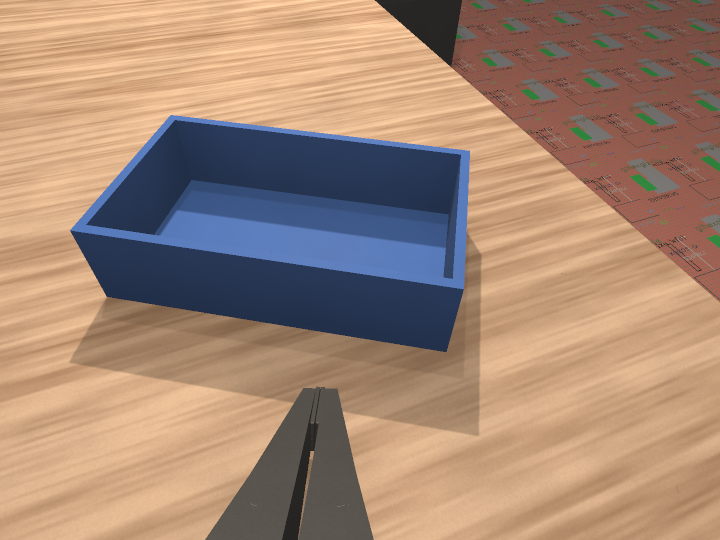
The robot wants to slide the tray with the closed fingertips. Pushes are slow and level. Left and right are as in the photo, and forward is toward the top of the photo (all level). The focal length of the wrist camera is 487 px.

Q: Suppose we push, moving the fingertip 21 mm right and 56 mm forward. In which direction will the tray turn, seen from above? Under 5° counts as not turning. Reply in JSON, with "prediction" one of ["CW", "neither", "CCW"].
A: {"prediction": "CCW"}

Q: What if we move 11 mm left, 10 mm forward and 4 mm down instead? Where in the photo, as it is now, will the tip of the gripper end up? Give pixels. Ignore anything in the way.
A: (291, 378)

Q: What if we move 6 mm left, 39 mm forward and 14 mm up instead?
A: (309, 283)

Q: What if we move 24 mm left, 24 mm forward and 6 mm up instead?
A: (256, 327)

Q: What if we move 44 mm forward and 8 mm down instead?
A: (327, 310)

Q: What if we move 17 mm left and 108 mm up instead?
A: (192, 83)
